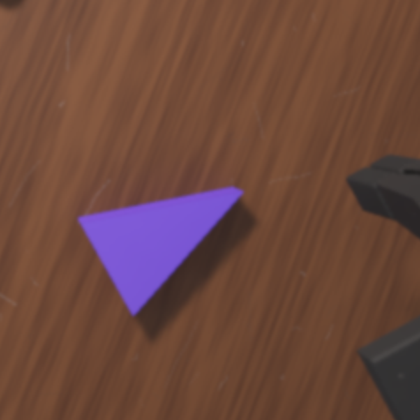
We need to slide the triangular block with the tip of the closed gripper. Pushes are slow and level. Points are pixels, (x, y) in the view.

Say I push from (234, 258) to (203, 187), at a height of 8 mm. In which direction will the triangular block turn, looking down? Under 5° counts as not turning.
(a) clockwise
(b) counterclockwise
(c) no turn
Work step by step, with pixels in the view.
In the view, it goes mostly up.
The center of mass is at (149, 240).
The push's line passes right of the center of mass.
Pushing up, right of the center of mass, turns it counterclockwise.
Answer: b
